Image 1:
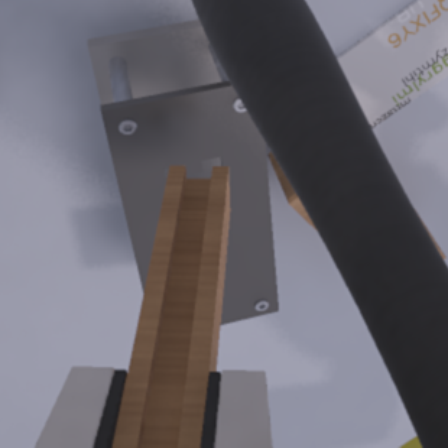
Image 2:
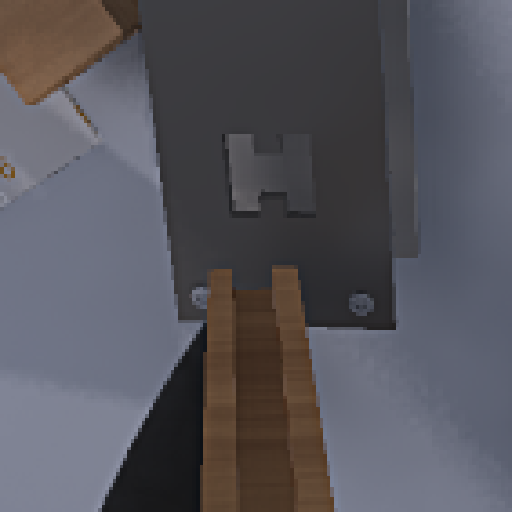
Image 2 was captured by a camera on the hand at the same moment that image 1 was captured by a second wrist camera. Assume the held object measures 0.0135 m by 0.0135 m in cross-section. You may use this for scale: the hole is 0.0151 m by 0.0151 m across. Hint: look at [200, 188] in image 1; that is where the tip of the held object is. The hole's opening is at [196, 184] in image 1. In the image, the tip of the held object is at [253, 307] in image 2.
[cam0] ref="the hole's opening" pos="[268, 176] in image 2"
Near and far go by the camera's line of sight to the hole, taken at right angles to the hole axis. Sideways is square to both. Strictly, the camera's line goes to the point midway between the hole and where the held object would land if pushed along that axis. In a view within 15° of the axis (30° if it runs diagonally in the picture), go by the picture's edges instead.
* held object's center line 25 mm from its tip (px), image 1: [189, 268]
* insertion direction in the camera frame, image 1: [-0.23, -0.53, 0.82]
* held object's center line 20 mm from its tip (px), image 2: [258, 380]
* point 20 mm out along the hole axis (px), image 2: [239, 225]
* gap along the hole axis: 18.9 mm
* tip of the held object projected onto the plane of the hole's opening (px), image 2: [279, 253]
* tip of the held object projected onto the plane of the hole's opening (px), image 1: [187, 142]
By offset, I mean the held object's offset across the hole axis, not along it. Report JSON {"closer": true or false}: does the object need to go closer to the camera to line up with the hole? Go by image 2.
{"closer": true}
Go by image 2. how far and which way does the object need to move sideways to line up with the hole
7.8 mm left
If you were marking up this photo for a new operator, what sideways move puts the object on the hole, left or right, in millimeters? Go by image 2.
Left, 7.8 mm
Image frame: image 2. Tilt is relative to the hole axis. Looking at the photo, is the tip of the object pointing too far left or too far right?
It's pointing too far left.
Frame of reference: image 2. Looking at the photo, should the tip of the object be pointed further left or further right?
It should be pointed further right.
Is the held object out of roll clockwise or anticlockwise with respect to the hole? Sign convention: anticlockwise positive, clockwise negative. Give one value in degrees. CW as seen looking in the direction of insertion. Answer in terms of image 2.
-3.9
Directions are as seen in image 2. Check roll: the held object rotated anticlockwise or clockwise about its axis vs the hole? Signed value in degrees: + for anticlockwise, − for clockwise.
-3.9
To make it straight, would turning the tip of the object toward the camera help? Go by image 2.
Yes
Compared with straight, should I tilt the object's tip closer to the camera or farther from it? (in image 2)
Closer to the camera.
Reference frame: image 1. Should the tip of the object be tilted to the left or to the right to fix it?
The tip should be tilted to the left.
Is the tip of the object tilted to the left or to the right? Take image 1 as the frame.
The tip is tilted to the right.
